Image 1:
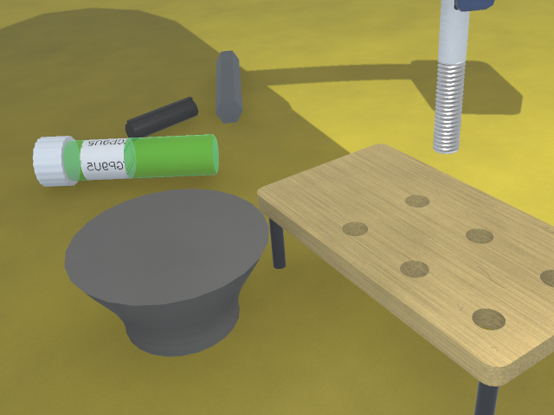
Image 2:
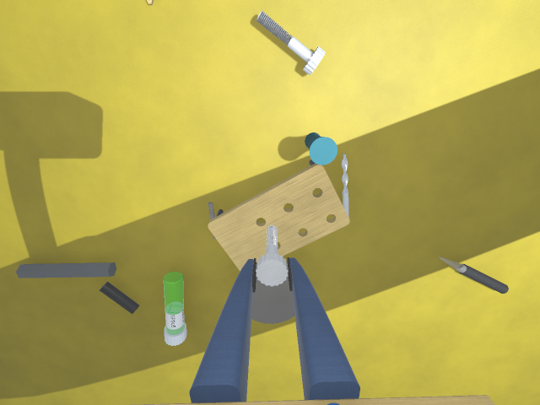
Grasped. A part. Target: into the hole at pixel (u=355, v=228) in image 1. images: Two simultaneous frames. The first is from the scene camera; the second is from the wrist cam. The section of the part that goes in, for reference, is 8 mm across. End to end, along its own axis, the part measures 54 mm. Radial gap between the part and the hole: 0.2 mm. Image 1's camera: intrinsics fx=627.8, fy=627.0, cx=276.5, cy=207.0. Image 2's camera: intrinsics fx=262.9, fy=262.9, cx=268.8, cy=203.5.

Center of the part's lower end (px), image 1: (445, 148)
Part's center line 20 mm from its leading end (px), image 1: (450, 86)
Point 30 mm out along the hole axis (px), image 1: (354, 144)
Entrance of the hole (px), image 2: (276, 245)
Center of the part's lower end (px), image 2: (272, 229)
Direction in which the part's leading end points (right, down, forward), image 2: [0.01, -0.38, 0.92]
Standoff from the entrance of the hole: 2.38 cm
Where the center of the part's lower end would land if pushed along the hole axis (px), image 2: (271, 216)
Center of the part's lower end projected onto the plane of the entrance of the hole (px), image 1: (440, 214)

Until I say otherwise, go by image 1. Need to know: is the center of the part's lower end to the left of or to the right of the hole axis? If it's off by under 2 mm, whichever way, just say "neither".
Right

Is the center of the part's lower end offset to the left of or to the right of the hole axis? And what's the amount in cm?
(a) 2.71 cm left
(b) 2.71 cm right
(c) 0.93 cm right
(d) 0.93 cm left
b

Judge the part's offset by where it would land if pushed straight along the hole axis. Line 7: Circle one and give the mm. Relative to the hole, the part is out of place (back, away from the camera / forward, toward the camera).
Back, away from the camera, 10.8 mm

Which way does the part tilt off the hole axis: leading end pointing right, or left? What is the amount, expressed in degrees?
0 deg
